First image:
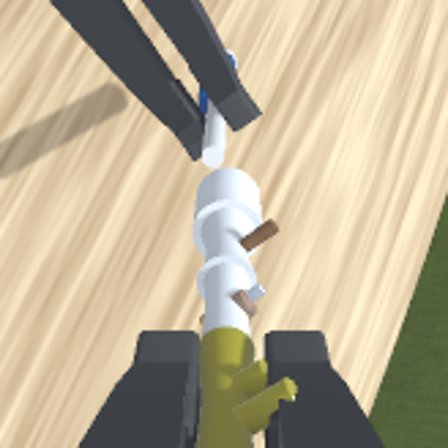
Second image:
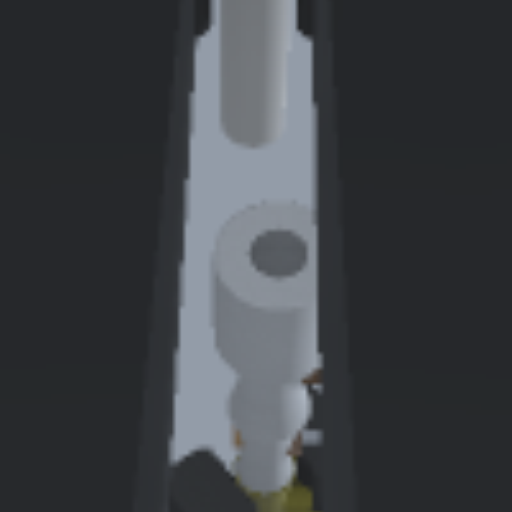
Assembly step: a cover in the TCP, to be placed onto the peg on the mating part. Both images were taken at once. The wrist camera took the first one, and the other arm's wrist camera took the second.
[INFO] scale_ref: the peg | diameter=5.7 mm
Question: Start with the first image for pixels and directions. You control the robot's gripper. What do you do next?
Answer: Shift the cover 3.9 mm left. Then slide it straight on.
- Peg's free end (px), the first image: (212, 156)
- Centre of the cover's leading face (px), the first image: (227, 197)
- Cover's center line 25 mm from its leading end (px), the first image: (227, 242)
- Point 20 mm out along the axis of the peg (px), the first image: (210, 182)
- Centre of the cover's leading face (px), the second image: (278, 253)
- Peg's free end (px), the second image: (252, 121)
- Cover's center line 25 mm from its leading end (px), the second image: (272, 350)
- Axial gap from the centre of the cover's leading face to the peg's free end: 29.4 mm
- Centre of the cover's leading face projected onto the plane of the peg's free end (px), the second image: (286, 99)
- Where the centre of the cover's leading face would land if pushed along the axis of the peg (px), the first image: (228, 157)
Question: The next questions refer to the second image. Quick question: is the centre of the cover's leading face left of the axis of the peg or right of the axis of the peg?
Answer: Right
